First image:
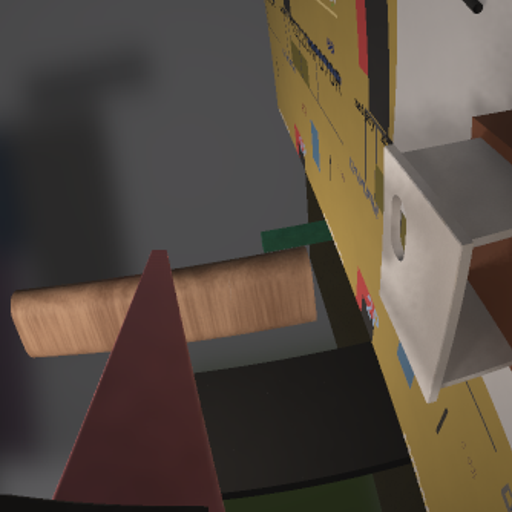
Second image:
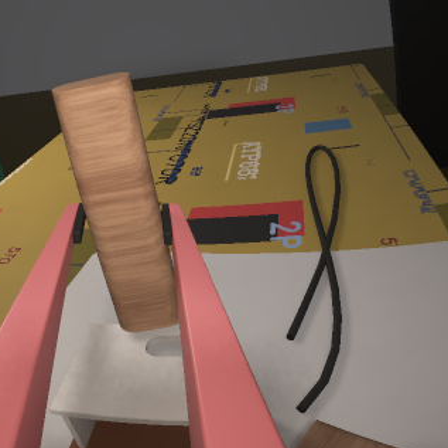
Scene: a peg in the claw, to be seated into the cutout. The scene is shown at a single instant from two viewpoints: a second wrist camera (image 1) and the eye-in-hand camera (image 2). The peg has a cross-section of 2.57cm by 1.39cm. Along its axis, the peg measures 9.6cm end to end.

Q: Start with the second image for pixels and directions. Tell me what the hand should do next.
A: Twist the peg 13° clockwise, as seen from its rear end. Shift the peg 5.6 mm to the right and 18.4 mm further from the camera. Then push it straight in.
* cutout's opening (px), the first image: x=398, y=228
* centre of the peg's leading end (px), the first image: x=310, y=283
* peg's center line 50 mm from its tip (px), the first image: x=154, y=309
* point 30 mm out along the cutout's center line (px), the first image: x=317, y=245
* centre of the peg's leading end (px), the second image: x=151, y=318
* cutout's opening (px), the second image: x=172, y=346
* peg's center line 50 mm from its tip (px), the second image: x=122, y=210
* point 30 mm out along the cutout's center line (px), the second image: x=161, y=300
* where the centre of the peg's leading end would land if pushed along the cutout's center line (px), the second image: x=167, y=376
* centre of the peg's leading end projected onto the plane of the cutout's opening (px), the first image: x=418, y=260
